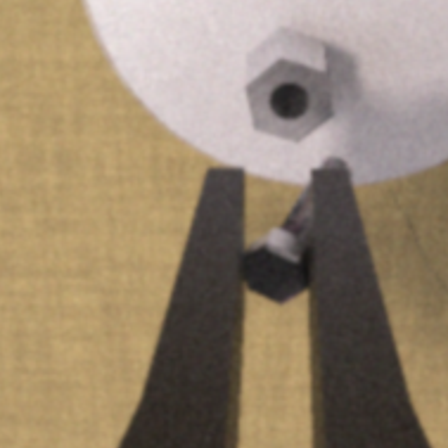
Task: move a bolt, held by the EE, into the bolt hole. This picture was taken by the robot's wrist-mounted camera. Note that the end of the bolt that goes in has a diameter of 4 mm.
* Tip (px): (336, 170)
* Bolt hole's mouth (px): (289, 101)
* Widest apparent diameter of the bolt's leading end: 35 px
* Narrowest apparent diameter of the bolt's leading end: 30 px
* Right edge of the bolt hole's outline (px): (309, 100)
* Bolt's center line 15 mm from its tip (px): (298, 233)
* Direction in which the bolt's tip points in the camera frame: [0.34, -0.49, 0.81]
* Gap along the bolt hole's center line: 9 mm
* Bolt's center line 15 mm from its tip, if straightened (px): (341, 236)
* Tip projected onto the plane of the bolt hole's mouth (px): (333, 138)
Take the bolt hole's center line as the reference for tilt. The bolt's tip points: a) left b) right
b
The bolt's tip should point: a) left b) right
a
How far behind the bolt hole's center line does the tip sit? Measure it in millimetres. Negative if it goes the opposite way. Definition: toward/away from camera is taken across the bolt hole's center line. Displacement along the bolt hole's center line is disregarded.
5
